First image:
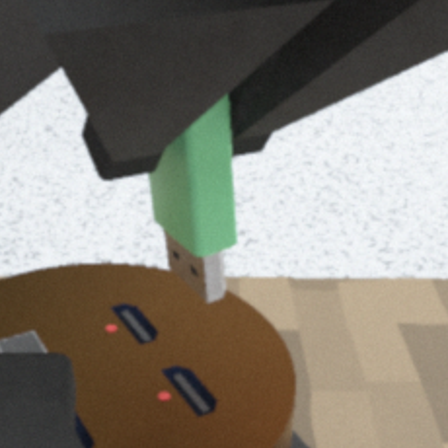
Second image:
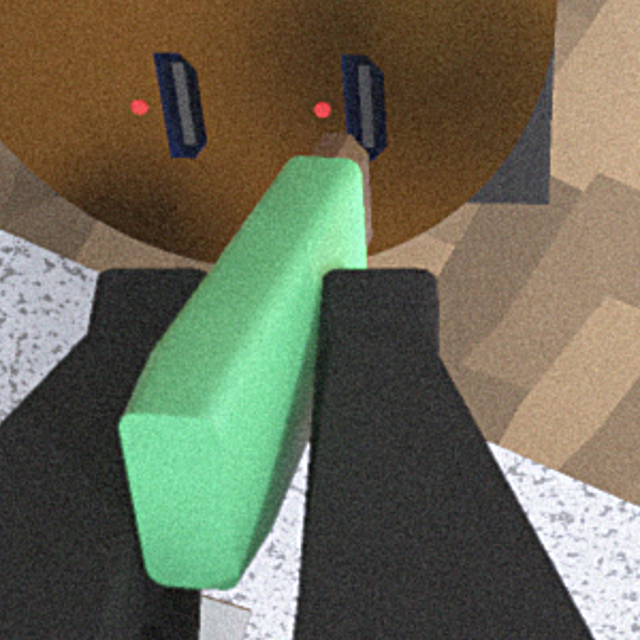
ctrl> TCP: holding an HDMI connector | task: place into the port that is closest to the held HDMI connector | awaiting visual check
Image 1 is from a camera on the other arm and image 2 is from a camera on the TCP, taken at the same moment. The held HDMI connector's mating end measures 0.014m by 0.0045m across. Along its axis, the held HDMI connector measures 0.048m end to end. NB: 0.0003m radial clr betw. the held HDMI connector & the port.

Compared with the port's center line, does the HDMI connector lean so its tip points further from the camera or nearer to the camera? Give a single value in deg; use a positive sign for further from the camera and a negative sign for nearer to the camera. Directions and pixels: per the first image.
-1.1
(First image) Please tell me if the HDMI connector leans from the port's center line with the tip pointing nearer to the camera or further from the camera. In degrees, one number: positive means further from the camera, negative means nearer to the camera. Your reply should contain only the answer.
-1.1
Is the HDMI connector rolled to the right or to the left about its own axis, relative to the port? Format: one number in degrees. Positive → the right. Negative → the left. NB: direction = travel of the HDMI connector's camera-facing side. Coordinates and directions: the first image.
0.0
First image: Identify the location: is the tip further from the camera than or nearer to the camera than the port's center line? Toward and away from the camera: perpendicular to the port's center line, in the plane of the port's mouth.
Further
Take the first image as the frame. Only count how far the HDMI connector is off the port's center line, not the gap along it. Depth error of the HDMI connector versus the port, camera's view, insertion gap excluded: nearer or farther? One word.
farther
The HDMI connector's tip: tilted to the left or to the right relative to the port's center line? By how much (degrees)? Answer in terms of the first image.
5.6° right
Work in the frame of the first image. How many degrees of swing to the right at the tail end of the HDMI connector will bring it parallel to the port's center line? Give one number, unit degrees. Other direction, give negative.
5.6
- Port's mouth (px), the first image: (191, 388)
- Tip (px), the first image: (199, 281)
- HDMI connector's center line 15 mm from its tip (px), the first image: (191, 198)
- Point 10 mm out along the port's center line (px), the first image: (191, 343)
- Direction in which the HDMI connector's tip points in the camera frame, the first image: [0.12, 0.83, 0.54]
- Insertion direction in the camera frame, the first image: [0.03, 0.83, 0.56]
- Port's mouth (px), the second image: (365, 109)
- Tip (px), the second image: (349, 193)
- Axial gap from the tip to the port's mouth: 2.22 cm
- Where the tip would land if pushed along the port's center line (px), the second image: (376, 108)
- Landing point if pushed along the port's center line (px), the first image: (197, 385)
